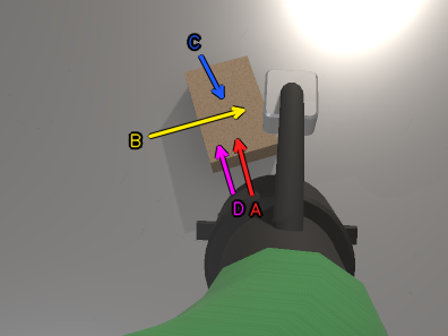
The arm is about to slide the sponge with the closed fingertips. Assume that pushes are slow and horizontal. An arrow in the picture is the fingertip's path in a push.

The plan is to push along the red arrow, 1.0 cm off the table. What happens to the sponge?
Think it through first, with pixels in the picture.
The push goes from [251, 194] to [237, 141].
In the picture, it goes mostly up.
The center of mass is at [230, 113].
The push's line passes through the center of mass.
Pushing up, through the center of mass, slides it with almost no turn.
Answer: It slides along with almost no turn.
